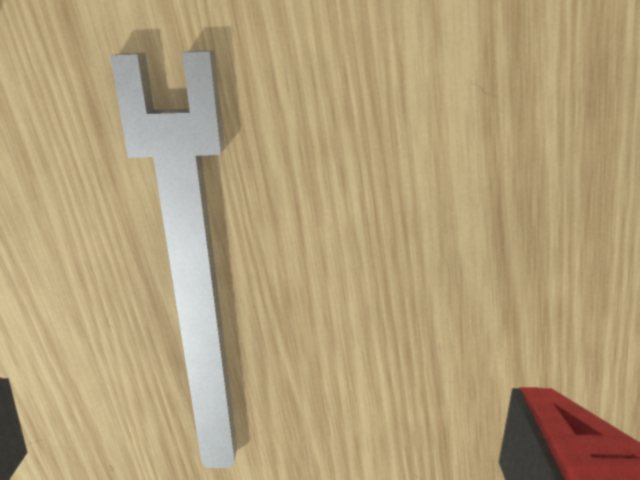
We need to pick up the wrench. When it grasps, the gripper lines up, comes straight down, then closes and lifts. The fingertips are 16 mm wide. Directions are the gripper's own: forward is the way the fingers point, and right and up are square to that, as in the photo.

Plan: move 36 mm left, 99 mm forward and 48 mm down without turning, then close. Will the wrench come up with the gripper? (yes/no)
yes

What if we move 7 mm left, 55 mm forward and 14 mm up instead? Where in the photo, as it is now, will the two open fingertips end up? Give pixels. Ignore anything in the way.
(94, 218) and (418, 223)

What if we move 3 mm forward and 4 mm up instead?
(23, 387) and (502, 396)
